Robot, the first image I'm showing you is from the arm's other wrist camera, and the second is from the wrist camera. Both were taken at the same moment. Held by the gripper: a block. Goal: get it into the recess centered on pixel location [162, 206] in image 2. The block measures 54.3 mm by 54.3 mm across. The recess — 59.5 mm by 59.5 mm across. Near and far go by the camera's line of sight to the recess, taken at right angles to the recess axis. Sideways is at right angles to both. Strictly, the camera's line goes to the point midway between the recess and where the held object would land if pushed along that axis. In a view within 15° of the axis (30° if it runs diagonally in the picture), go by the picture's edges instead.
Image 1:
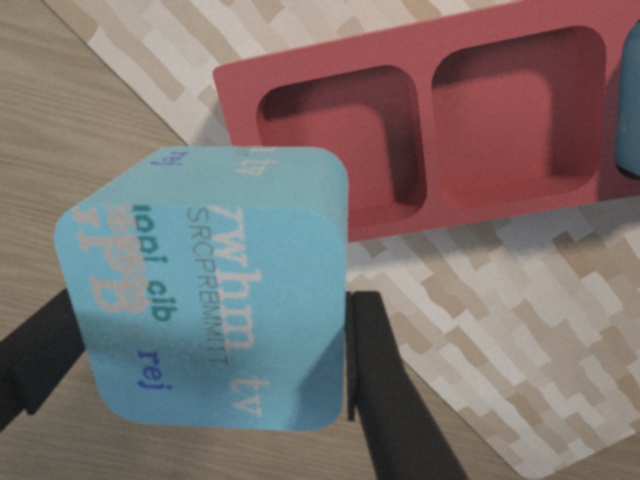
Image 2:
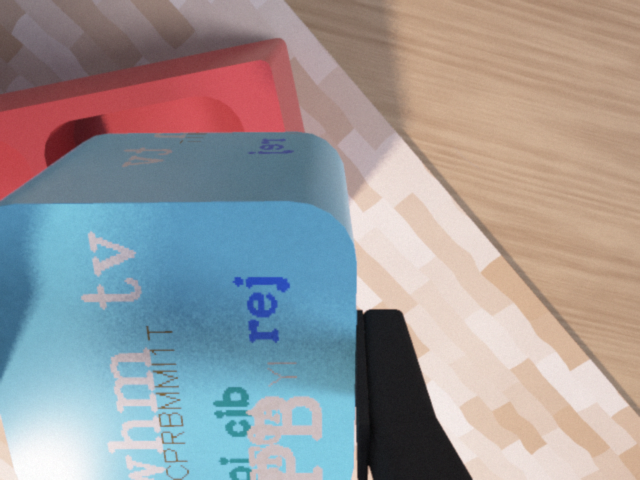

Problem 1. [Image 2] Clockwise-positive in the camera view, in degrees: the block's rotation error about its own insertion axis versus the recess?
11°
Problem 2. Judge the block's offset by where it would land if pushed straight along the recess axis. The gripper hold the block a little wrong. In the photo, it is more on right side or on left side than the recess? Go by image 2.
Right side
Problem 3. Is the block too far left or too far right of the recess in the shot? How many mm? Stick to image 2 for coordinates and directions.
Right, 17.4 mm
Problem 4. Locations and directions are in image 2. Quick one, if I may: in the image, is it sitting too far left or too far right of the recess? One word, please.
right
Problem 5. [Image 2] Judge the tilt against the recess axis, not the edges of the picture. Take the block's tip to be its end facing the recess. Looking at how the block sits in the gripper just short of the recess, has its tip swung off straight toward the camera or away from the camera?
Its tip has swung 3° away from the camera.
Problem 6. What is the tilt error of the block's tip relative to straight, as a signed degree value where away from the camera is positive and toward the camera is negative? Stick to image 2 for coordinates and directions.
+3°
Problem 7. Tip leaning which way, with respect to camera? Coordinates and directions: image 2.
Away from the camera.
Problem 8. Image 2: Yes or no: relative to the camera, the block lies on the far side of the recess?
No
